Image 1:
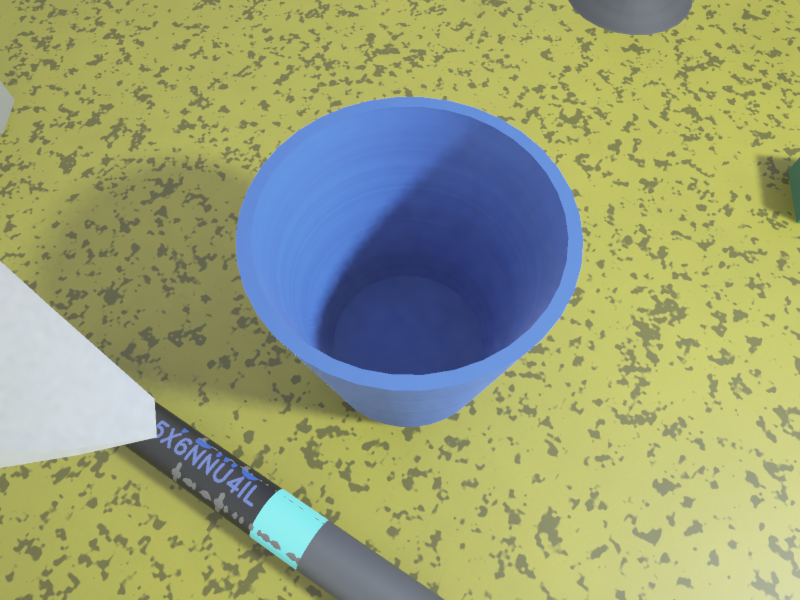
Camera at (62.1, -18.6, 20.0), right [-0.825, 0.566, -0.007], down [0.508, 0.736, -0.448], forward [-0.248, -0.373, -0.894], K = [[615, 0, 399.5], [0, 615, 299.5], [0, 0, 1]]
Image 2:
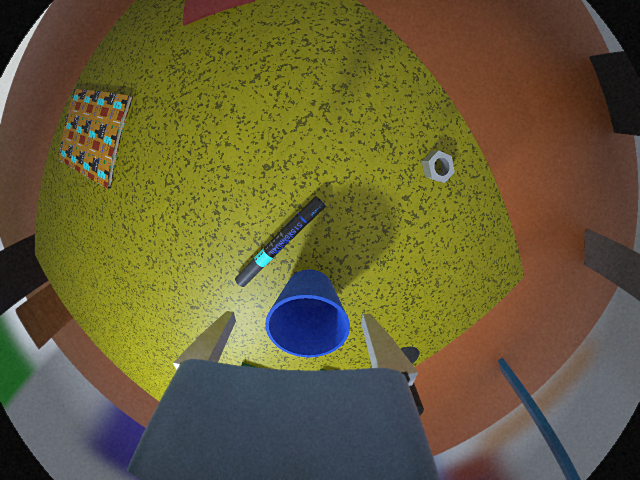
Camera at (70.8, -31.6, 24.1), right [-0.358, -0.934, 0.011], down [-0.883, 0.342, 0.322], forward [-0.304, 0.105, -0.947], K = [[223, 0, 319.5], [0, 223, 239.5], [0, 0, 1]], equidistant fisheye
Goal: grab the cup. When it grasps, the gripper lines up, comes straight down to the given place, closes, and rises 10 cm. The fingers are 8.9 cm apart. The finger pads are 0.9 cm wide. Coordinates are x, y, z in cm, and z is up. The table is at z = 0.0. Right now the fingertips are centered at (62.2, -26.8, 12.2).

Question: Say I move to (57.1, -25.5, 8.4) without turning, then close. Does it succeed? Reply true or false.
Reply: false
